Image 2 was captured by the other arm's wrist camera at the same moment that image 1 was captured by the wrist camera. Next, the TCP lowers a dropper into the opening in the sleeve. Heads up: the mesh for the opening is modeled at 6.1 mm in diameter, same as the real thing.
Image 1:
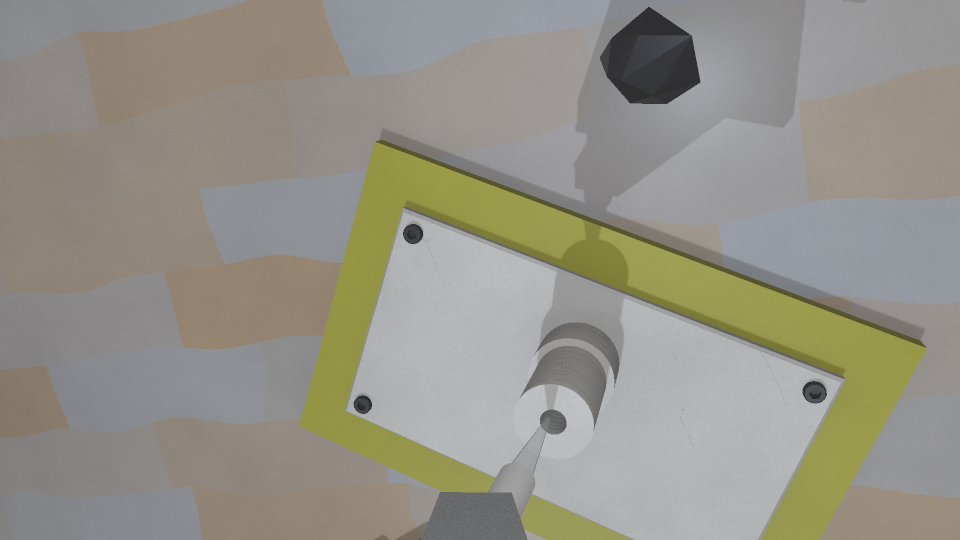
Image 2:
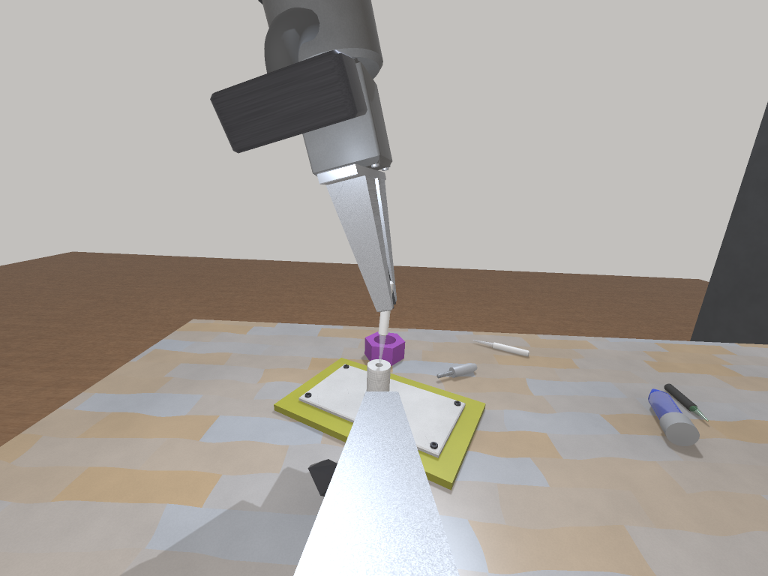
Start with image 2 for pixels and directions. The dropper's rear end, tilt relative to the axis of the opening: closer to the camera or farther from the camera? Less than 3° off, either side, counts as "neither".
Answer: neither
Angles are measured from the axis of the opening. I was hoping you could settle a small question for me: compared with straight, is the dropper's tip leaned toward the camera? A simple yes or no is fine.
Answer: Yes
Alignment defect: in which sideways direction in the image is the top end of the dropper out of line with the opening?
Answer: Right
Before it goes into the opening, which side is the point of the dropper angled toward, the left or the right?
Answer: It's angled toward the left.
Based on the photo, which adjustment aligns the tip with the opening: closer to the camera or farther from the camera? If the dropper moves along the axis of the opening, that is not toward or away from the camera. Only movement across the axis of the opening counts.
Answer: farther
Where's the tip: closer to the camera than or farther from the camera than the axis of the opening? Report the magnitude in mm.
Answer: closer, 1.6 mm
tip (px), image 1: (548, 419)
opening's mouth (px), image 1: (553, 422)
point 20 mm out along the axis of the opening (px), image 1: (535, 465)
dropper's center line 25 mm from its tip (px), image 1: (517, 479)
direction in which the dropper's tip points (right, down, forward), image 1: [0.32, -0.27, 0.91]
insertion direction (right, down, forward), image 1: [0.27, -0.24, 0.93]
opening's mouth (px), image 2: (379, 364)
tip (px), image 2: (379, 363)
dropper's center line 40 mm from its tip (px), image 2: (385, 314)
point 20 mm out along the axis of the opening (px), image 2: (380, 341)
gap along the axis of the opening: 1.8 mm
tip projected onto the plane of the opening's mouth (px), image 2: (379, 365)
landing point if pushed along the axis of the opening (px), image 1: (549, 415)
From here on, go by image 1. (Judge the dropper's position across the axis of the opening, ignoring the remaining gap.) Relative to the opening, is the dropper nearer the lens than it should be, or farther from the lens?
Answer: Nearer
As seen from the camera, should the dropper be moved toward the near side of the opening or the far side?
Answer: far
